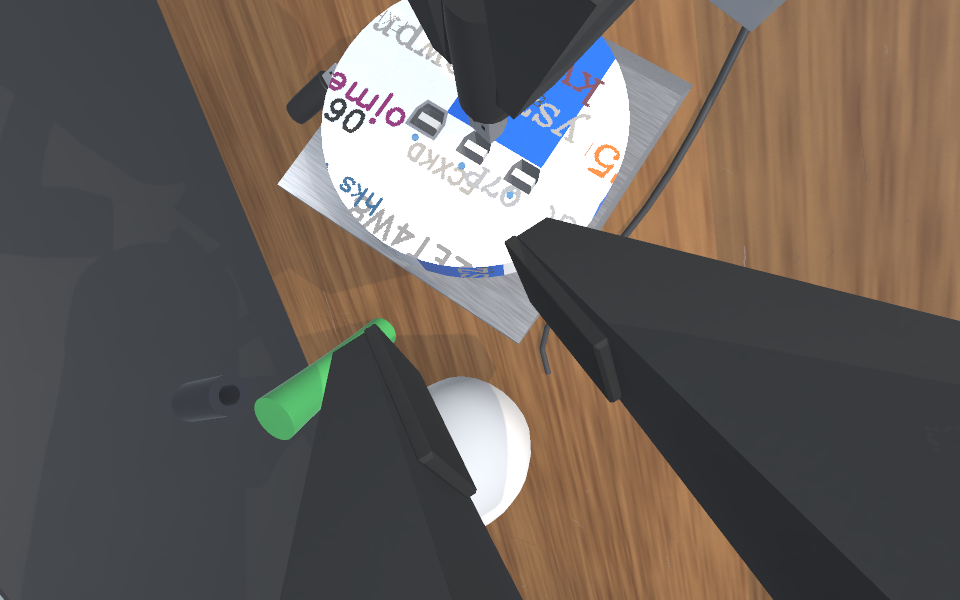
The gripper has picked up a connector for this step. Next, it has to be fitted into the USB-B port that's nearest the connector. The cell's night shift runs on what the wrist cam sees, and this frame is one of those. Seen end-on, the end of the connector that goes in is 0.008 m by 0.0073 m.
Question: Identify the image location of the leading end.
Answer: (489, 126)

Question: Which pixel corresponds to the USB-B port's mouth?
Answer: (475, 146)

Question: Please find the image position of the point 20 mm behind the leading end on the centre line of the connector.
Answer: (485, 78)

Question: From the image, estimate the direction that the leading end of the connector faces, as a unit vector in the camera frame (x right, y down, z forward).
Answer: [0.07, 0.20, 0.98]

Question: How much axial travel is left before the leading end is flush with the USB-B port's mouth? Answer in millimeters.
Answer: 4.8 mm

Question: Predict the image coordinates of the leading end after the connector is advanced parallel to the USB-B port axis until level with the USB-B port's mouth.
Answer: (490, 135)

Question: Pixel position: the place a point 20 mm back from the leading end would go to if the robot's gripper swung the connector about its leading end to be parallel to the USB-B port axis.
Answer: (485, 81)

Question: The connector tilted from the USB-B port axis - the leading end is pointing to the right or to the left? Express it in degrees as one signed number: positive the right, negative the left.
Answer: -1

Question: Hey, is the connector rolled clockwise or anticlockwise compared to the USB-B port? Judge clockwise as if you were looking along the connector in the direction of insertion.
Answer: Clockwise

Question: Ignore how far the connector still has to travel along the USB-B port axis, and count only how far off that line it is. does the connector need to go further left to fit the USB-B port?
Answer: yes

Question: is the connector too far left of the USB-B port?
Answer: no

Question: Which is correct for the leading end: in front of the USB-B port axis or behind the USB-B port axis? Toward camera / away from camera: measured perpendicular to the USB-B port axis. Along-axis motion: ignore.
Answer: Behind

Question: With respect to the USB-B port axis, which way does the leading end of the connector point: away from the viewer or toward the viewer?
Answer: Toward

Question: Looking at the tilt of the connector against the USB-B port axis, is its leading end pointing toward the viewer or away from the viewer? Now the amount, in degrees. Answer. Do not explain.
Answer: 3 degrees toward
